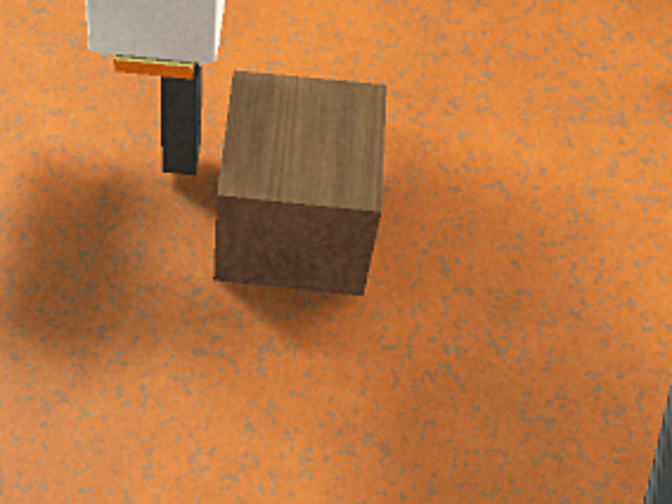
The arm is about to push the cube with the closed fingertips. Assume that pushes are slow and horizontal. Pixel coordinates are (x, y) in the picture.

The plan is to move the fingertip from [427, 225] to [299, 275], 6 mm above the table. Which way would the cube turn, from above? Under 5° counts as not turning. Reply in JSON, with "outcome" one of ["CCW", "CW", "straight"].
{"outcome": "CW"}
